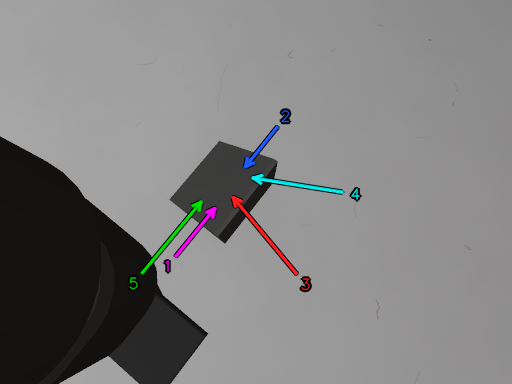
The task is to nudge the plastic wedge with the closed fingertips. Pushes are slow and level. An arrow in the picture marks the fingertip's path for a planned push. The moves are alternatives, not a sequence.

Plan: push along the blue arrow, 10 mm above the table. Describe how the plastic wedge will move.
It slides along with almost no turn.

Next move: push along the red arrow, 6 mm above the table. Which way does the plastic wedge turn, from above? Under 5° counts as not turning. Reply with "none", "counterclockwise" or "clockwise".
none
